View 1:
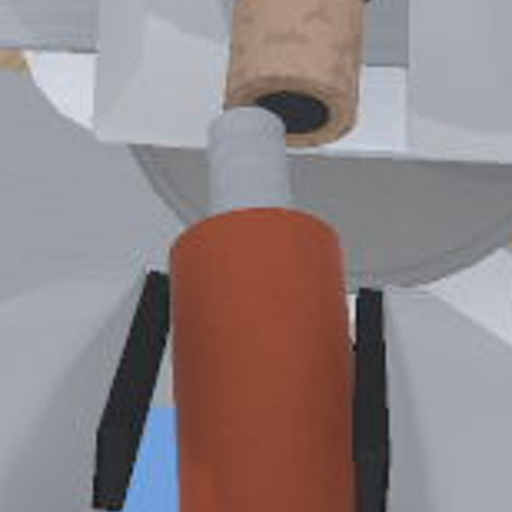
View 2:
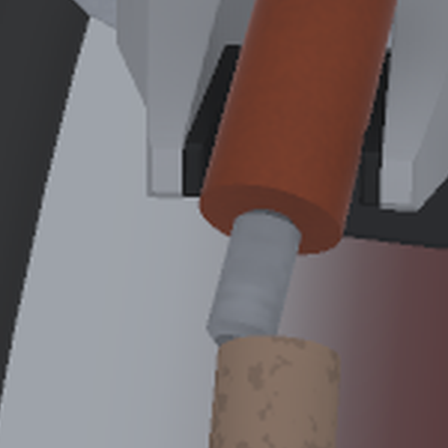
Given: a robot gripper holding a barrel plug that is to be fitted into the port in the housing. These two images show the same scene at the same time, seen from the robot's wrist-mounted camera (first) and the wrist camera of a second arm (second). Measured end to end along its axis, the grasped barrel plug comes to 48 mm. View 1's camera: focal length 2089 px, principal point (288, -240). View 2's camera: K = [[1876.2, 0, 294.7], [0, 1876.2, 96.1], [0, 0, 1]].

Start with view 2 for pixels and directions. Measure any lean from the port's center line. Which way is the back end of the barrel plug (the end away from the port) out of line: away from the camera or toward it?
Away from the camera
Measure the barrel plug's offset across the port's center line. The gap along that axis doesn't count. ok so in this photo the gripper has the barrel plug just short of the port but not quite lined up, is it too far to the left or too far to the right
too far to the left
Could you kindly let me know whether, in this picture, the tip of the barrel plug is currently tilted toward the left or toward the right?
The tip is tilted toward the left.
